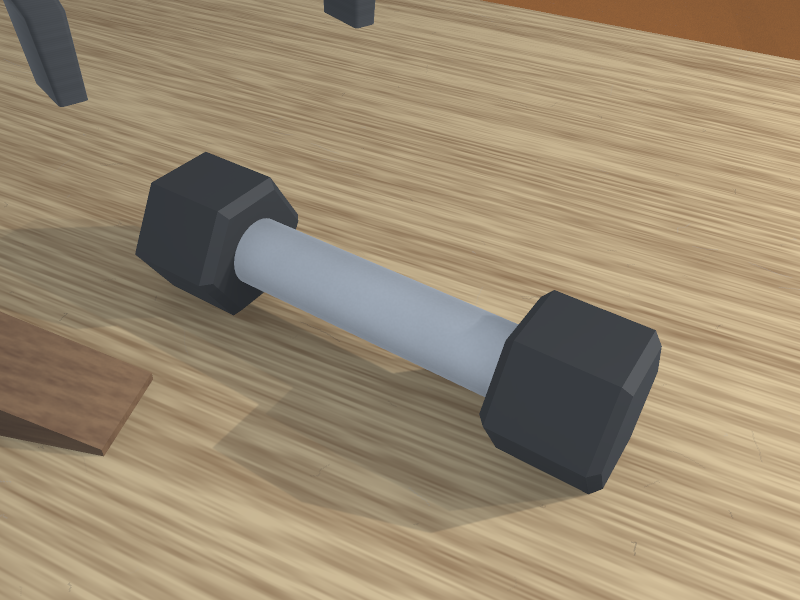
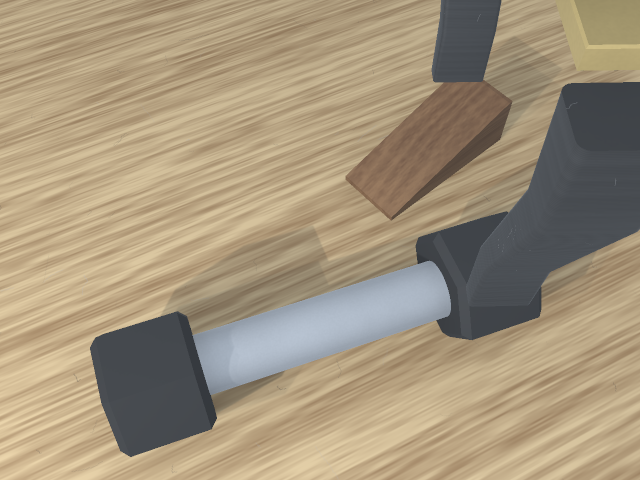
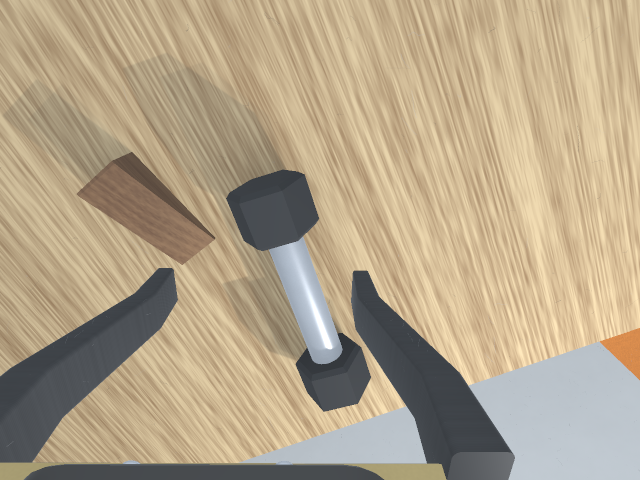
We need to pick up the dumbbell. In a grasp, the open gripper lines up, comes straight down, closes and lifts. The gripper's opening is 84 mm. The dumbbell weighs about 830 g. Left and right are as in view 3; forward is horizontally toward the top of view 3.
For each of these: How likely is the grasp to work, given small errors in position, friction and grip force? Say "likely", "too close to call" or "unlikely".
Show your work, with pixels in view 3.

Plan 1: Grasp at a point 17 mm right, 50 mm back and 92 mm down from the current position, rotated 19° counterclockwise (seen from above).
Open fingertips: (252, 297) and (359, 267)
Their height above the table: 3 mm
Way in: clear.
The fingers overlap it by 32 mm from their tips.
Width at the pads: 23 mm
Once gripped, the pads press on it head-on.
Weight: about 830 g
Center of mass: (306, 297), 1 mm horizontally from the middle of where it's gripped
The pads can hold that.
Answer: likely
